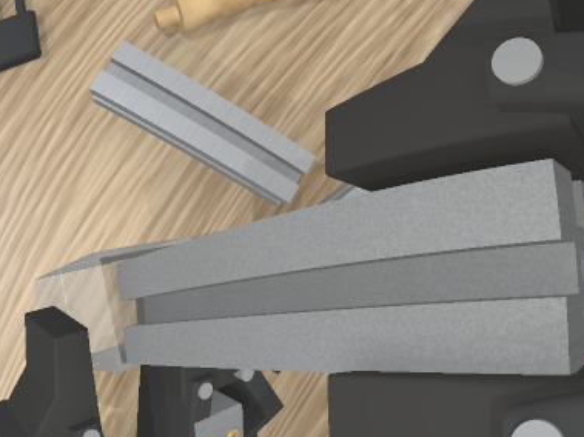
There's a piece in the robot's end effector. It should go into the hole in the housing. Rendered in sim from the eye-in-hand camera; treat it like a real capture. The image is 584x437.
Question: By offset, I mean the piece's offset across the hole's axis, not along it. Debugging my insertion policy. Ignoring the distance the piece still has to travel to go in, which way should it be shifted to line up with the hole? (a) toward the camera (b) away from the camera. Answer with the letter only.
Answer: a

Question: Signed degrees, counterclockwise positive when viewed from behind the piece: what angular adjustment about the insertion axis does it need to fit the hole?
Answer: +7

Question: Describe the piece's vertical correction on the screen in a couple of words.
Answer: Move it up

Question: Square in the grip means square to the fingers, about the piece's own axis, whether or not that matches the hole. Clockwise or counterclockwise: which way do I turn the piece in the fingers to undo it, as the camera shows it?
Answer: clockwise

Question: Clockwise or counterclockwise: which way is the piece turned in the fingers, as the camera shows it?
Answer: counterclockwise

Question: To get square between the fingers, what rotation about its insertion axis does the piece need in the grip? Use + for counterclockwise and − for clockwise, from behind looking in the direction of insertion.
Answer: -7°
